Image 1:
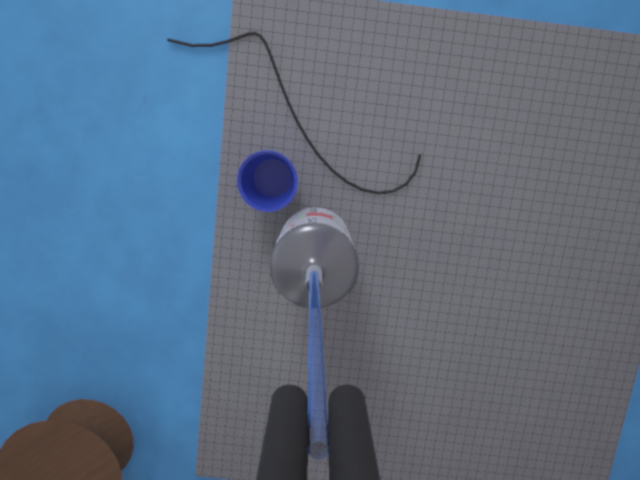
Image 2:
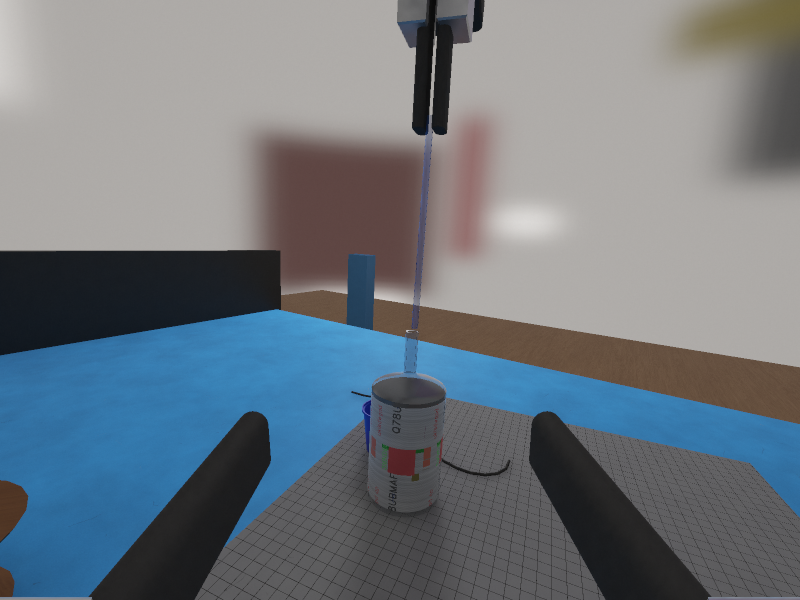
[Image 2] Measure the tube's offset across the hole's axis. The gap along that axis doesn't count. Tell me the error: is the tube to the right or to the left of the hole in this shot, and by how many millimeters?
To the right, 2 millimeters

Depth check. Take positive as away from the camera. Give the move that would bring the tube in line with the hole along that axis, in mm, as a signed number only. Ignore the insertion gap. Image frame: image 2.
-7

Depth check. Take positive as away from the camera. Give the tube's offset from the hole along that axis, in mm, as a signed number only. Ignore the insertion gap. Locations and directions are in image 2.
+7

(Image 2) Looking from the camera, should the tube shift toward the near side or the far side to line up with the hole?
Near side
